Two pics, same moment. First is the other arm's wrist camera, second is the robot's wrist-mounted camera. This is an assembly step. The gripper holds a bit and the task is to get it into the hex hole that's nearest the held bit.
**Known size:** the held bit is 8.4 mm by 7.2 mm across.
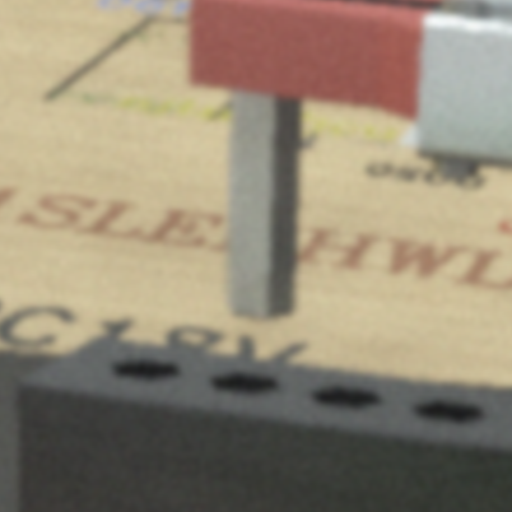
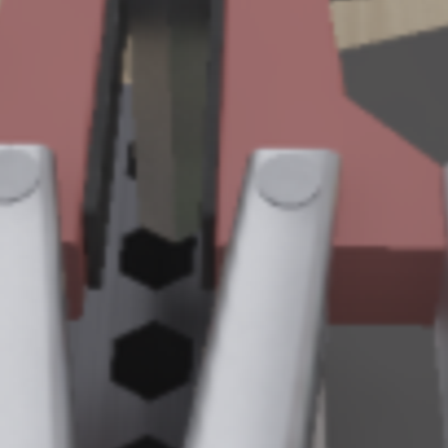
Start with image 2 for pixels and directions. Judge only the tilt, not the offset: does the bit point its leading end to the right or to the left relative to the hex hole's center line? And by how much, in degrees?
0°
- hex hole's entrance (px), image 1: (245, 383)
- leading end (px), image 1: (259, 311)
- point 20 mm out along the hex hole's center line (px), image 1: (250, 208)
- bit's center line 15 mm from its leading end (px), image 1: (264, 178)
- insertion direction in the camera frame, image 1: [-0.08, 0.91, 0.41]
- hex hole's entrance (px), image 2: (157, 254)
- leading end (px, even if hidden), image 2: (177, 209)
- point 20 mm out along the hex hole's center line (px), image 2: (153, 121)
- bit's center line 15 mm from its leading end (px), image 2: (174, 105)
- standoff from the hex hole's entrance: 8.0 mm
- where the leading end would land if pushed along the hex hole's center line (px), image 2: (178, 260)
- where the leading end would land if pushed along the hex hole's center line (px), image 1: (257, 379)
